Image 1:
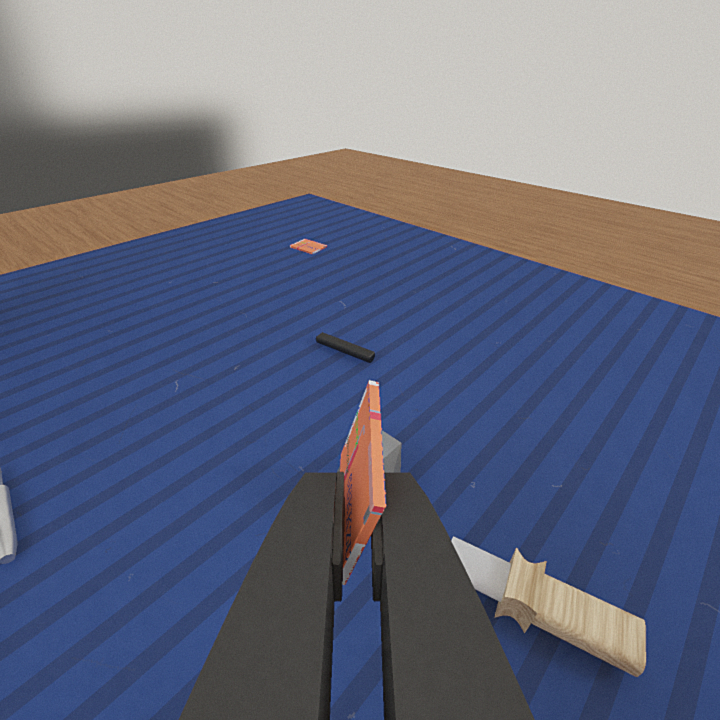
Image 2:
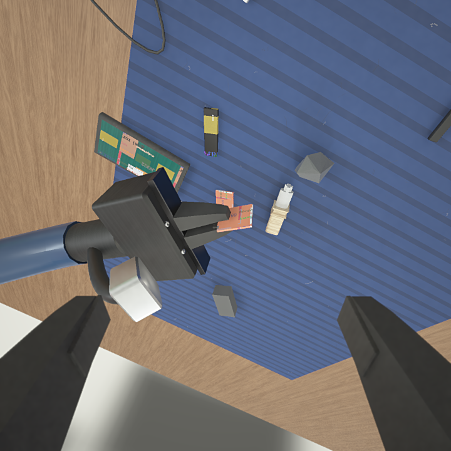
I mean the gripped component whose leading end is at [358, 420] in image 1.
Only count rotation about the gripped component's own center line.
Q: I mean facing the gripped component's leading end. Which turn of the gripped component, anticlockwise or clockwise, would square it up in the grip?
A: clockwise

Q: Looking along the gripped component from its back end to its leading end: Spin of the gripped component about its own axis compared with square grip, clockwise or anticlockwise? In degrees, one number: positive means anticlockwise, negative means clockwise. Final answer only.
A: -16
